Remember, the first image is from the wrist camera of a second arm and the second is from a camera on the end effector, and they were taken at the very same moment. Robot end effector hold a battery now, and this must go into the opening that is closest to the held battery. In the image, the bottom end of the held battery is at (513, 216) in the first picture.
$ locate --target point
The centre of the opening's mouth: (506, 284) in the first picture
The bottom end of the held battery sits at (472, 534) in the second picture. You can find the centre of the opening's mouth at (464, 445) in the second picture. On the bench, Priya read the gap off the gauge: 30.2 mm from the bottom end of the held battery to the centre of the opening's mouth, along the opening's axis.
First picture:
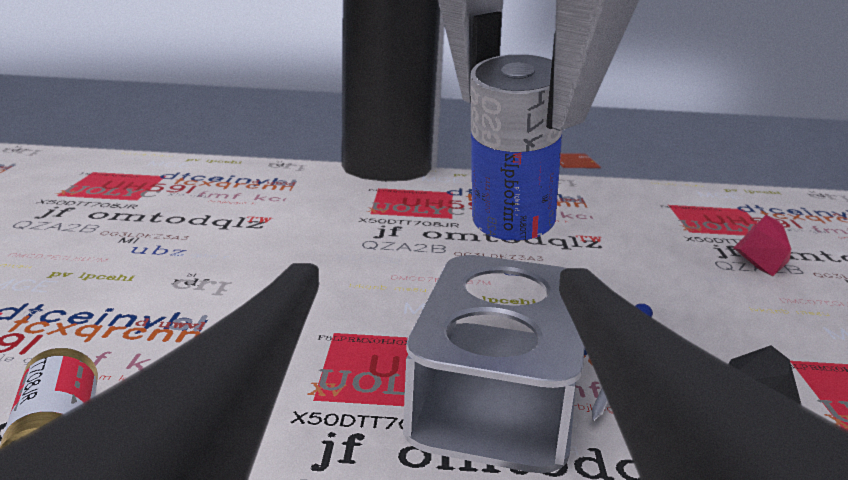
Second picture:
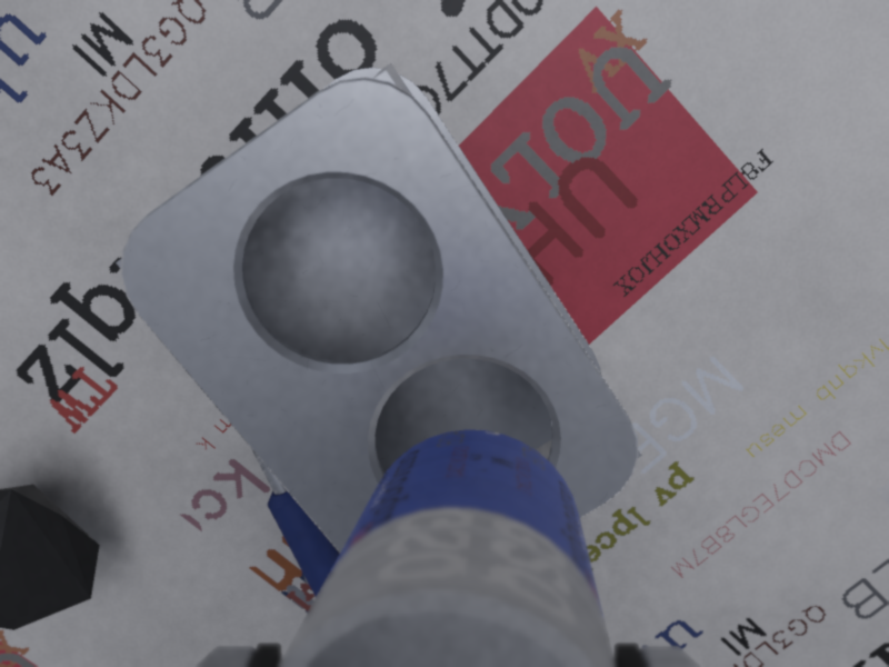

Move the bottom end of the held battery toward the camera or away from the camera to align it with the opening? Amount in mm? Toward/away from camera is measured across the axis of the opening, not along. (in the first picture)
away, 0.2 mm
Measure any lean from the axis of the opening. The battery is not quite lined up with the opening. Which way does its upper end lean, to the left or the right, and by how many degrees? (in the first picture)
To the left, 3°
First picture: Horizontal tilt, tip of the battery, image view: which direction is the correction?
Left
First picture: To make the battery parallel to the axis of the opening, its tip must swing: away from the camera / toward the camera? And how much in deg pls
toward, 14°
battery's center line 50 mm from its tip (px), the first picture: (517, 101)
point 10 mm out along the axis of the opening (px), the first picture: (508, 262)
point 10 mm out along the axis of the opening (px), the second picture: (467, 470)
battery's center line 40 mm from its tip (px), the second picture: (456, 659)
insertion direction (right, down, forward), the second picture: [-0.03, -0.34, 0.94]
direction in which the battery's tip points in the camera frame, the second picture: [0.07, -0.11, 0.99]
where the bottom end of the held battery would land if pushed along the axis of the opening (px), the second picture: (462, 445)
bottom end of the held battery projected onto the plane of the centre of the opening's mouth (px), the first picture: (507, 285)
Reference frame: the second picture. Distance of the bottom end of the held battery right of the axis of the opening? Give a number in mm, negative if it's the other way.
-0.3
